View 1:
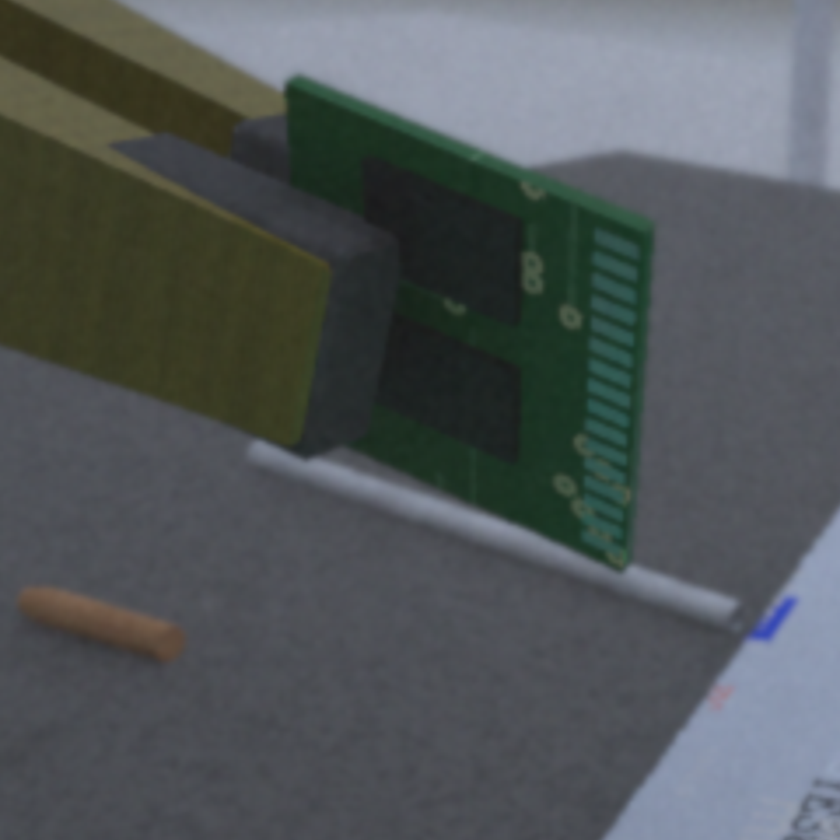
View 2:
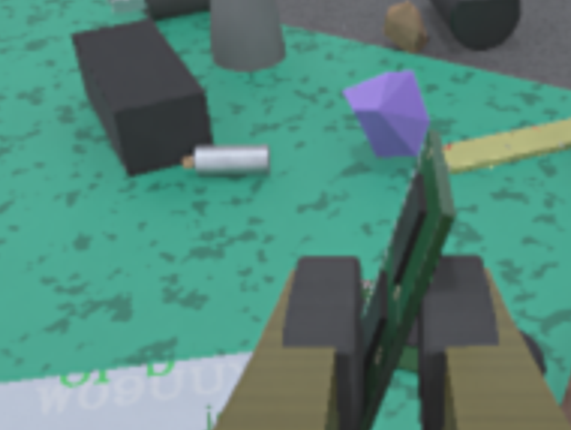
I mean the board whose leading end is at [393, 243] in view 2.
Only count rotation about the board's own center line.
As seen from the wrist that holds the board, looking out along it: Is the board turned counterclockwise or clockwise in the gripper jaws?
Clockwise
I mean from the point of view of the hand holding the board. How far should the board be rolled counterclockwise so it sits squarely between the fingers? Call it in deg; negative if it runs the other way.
19
